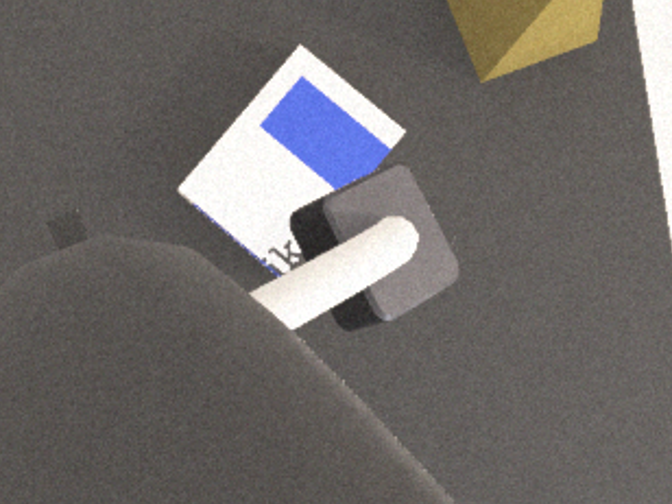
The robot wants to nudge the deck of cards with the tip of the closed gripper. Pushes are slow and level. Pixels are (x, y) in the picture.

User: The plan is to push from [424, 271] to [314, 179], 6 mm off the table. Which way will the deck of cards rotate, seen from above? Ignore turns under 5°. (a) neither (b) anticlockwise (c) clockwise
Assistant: a
